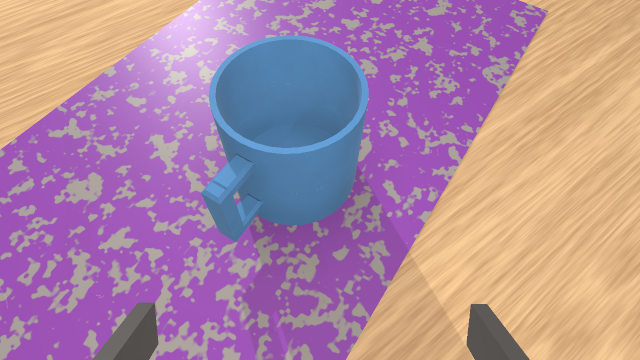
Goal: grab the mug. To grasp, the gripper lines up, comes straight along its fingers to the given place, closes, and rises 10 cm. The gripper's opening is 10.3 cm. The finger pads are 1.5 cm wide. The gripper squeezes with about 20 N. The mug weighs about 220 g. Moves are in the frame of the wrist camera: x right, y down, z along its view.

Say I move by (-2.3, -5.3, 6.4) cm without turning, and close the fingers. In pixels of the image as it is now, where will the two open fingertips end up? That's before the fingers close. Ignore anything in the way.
(161, 167) and (372, 169)

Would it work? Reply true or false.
false

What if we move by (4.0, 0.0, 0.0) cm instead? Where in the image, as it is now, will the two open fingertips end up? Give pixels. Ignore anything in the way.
(279, 323) and (589, 324)
